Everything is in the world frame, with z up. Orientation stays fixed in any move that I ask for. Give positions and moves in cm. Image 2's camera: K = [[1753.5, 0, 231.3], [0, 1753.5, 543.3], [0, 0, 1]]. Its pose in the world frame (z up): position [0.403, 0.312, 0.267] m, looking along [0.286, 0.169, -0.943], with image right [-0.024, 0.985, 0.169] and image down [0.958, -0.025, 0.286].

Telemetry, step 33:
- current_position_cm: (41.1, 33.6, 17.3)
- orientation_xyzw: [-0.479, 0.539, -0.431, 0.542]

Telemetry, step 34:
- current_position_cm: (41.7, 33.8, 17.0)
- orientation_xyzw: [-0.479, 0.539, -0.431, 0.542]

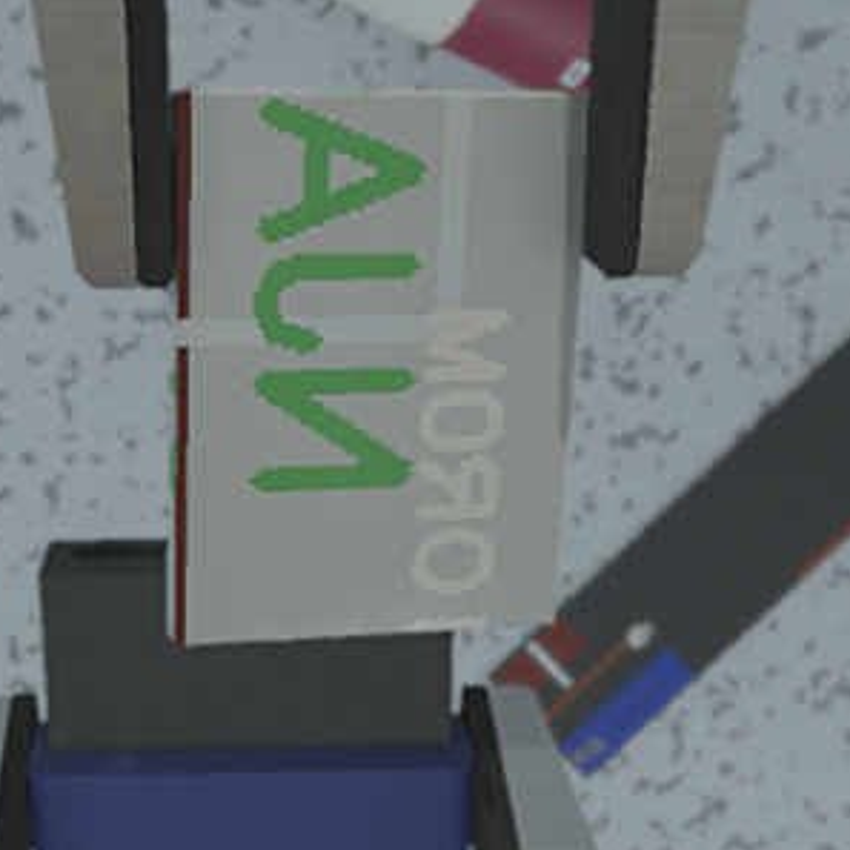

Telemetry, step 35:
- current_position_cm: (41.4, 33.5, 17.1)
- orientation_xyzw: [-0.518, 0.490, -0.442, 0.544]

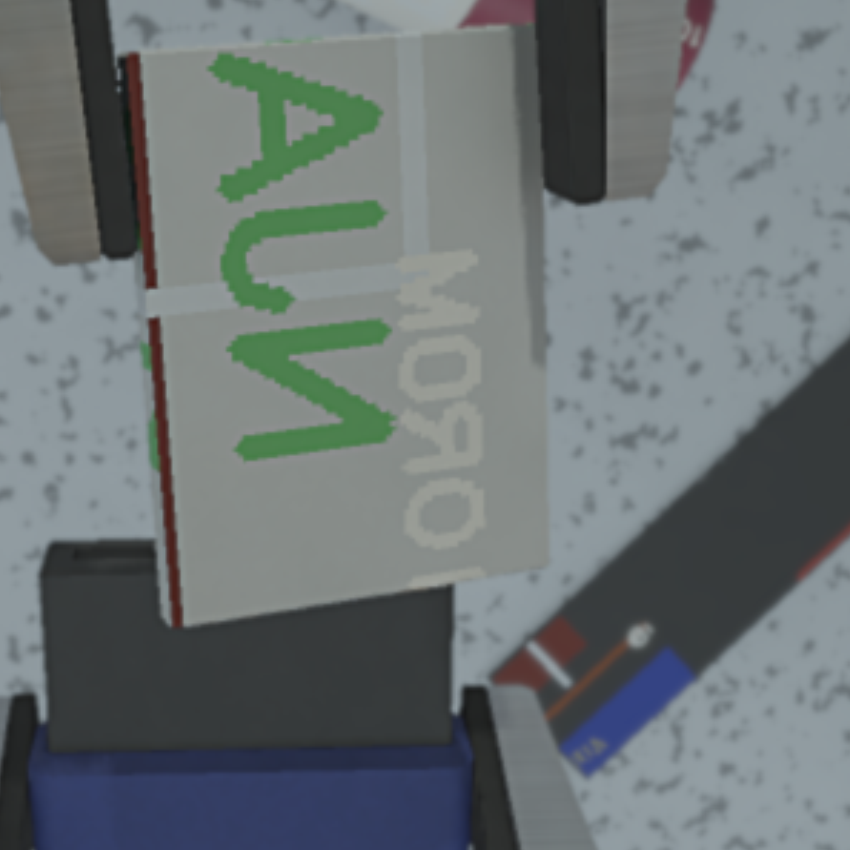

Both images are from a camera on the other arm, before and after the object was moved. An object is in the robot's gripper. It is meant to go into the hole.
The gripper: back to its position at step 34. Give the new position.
(41.7, 33.8, 17.0)
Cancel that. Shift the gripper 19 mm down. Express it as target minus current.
(0.0, 0.0, -1.9)
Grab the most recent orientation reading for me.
[-0.518, 0.490, -0.442, 0.544]
